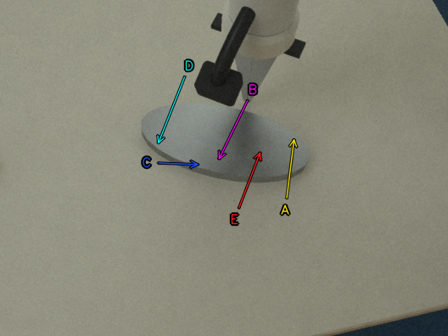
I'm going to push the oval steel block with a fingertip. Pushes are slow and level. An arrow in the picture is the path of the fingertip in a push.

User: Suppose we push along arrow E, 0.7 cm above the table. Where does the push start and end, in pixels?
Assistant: From (238, 207) to (259, 152)

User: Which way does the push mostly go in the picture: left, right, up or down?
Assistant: up

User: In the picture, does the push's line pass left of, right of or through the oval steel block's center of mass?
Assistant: Right of it

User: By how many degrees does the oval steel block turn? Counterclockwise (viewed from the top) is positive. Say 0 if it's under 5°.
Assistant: 22
